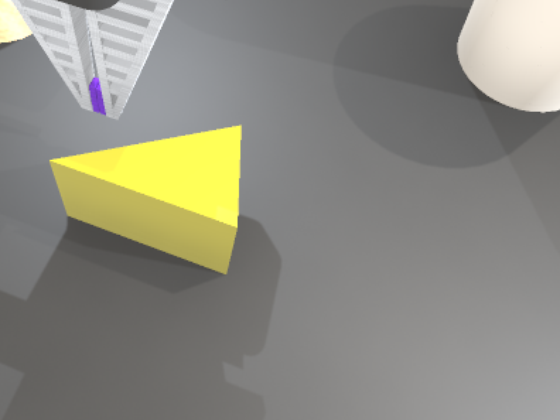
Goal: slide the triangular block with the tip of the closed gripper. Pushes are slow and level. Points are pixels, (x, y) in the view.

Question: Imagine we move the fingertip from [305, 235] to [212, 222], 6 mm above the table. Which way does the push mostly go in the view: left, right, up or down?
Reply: left

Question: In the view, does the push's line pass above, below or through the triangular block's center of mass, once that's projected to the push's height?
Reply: Through it

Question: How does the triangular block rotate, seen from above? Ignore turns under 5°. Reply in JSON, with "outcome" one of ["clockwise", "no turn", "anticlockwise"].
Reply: {"outcome": "no turn"}
